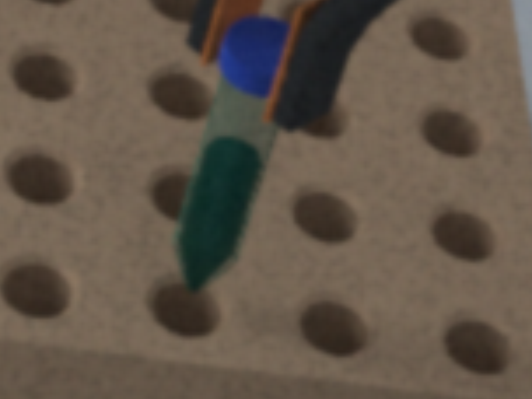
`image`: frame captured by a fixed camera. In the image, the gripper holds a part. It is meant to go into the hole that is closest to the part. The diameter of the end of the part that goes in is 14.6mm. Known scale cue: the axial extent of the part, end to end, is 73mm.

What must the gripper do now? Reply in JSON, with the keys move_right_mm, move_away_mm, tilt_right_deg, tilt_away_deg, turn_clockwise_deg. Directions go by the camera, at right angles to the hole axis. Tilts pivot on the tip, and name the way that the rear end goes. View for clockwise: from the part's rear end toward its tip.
{"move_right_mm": 0.0, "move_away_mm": 0.0, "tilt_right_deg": 0, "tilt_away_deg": 0, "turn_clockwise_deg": 0}
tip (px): [193, 287]
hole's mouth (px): [188, 304]
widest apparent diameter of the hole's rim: 71 px
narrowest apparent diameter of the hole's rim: 53 px
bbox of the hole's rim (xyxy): [153, 277, 222, 332]
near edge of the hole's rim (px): [180, 330]
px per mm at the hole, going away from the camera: 3.4
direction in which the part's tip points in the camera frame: [-0.21, 0.78, 0.58]
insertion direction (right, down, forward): [-0.21, 0.78, 0.58]
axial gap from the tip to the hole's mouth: 5.7 mm
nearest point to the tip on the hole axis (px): [193, 287]
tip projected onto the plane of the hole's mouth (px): [188, 304]
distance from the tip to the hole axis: 0.0 mm
